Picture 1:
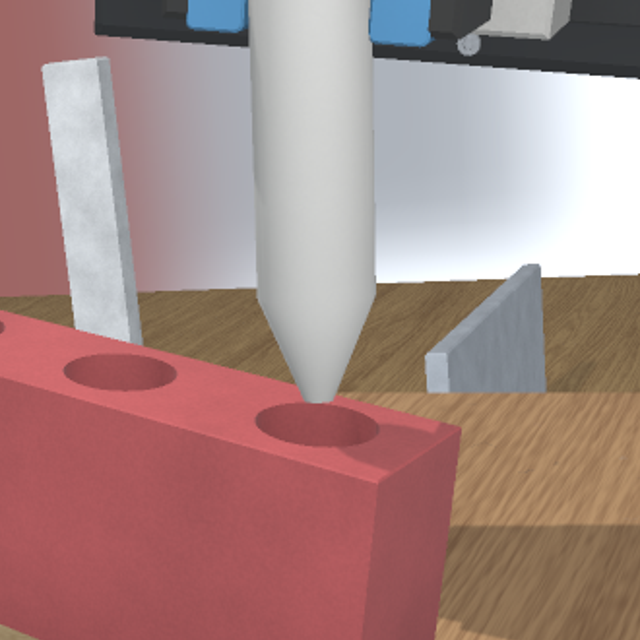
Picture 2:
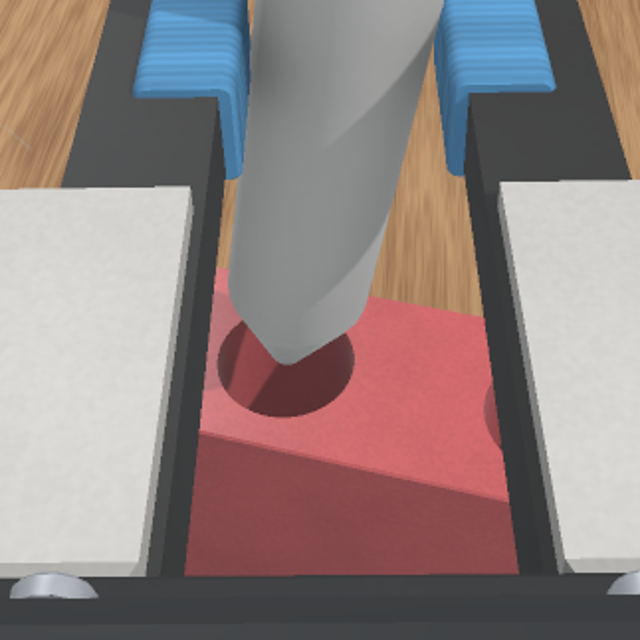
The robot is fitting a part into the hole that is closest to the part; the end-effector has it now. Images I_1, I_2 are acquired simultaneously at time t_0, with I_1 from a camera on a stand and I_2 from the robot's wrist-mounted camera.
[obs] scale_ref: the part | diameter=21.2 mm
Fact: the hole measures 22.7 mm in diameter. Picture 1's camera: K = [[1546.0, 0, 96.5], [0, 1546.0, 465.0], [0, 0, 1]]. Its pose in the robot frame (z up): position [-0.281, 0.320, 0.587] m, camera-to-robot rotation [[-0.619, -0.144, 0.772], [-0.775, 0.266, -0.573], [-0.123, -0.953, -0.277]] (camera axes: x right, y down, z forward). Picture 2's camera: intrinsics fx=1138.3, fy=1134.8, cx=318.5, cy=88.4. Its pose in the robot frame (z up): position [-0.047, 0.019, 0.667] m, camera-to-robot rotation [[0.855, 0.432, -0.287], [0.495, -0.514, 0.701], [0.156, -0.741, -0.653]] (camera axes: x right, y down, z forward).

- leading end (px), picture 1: (318, 400)
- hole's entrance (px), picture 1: (316, 424)
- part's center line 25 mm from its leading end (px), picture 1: (315, 263)
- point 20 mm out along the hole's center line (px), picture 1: (326, 319)
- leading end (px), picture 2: (286, 350)
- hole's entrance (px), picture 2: (285, 359)
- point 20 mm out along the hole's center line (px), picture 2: (280, 277)
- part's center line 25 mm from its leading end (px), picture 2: (302, 260)
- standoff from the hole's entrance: 4.1 mm
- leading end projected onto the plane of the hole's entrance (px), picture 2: (287, 366)
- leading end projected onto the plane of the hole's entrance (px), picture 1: (316, 421)

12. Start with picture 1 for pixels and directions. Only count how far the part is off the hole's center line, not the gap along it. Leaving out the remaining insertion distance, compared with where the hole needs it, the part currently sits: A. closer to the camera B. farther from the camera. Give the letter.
B

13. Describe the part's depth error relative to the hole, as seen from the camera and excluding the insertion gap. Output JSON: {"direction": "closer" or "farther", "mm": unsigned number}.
{"direction": "farther", "mm": 1.4}

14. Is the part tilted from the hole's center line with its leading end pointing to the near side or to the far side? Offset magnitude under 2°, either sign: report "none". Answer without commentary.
near side

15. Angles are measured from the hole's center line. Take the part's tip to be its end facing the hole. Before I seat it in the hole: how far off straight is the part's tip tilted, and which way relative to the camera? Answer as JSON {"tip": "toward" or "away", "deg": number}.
{"tip": "toward", "deg": 9.0}

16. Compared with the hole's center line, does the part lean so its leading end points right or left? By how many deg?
6.2° right

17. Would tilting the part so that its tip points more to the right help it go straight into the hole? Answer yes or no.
no

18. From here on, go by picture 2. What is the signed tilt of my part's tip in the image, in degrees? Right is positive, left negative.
-7.3°
